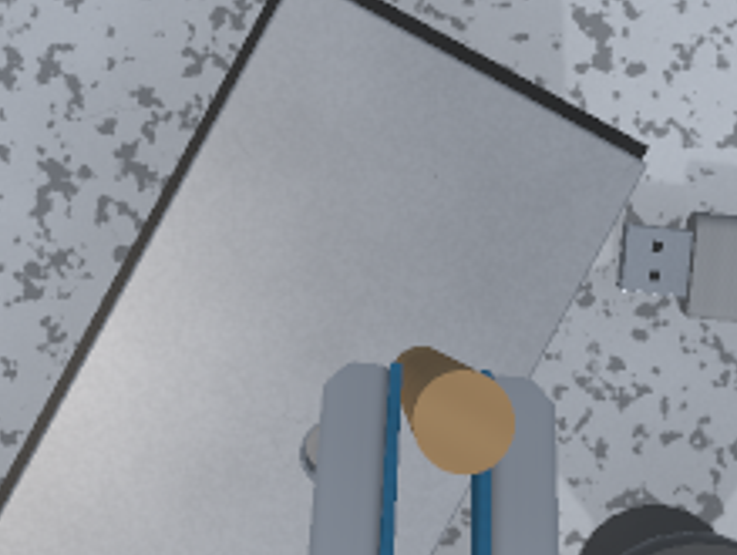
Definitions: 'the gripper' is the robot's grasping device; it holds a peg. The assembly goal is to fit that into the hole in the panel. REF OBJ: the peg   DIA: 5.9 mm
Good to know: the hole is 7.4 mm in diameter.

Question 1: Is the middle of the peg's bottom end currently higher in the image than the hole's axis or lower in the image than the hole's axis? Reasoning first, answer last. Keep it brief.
Tip at [421, 376], hole at [335, 453]
Gap along the axis ≈ 28.1 mm
Pushed straight in, it lands at [410, 324]
Its miss has a component of 129.0 px toward the top of the picture
Scale that way ≈ 8.39 px/mm
Offset = 129.0 / 8.39 = 15.4 mm
Final answer: Higher
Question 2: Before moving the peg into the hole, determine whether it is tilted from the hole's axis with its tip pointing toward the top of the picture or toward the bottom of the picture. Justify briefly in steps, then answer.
Tip at [421, 376]
50 mm back along its center line: [456, 414]
If it were straight, that would be at [459, 552]
The difference has a component of 134.9 px toward the top of the picture
At about 16.12 px/mm, that's 134.9 / 16.12 = 8.4 mm
Its rear end leans asin(8.4 / 50) = 10° that way, so its tip points toward the bottom of the picture
Final answer: Down
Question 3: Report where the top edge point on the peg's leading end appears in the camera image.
[421, 345]
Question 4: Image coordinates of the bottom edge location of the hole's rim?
[335, 484]
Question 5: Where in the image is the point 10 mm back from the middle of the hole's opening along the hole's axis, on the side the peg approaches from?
[333, 478]
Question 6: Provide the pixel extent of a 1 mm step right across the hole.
8.4
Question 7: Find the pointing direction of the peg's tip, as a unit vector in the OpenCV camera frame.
[0.00, 0.16, 0.99]
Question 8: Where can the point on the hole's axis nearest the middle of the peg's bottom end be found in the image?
[330, 532]
